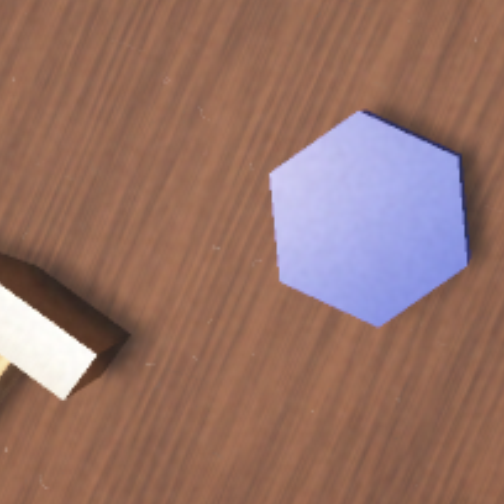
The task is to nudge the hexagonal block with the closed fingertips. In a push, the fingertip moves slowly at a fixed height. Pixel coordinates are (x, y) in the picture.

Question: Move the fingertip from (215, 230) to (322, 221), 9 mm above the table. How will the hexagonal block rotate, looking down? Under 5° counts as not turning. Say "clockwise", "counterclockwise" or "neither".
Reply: neither
